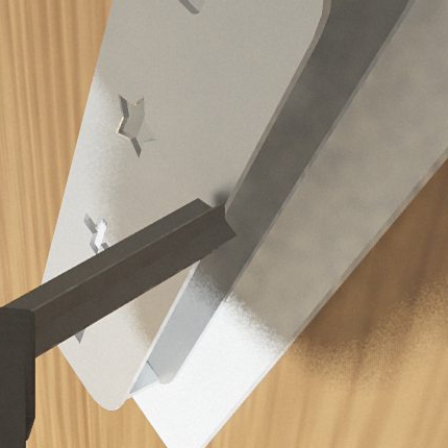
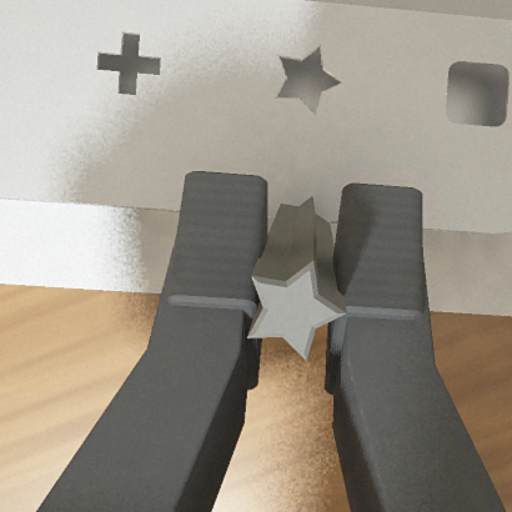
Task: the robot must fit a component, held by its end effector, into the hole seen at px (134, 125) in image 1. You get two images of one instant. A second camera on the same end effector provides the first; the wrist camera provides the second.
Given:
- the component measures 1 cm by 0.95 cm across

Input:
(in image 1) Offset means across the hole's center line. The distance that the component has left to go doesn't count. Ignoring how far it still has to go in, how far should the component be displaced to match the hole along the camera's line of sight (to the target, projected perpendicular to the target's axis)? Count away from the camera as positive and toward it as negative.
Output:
+15.8 mm
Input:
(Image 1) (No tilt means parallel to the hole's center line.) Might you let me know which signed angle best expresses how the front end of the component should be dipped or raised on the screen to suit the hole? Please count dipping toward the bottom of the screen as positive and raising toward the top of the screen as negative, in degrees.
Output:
+6°
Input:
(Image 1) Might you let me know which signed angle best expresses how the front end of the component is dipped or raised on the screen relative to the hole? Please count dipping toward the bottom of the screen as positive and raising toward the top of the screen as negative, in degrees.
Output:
-6°
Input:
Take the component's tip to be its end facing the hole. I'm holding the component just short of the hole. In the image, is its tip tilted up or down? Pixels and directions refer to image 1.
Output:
Up
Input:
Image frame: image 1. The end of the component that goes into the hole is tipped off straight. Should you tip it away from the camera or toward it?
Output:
toward
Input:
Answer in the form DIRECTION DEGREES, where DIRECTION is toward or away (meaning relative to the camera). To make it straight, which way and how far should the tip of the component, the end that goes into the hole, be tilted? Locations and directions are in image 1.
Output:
toward 4
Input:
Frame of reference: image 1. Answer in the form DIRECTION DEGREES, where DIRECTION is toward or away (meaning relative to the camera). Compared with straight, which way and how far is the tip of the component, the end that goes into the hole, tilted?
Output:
away 4
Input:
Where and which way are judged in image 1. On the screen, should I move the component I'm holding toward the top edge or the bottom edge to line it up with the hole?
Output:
top
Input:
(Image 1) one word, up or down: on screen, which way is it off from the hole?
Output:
down
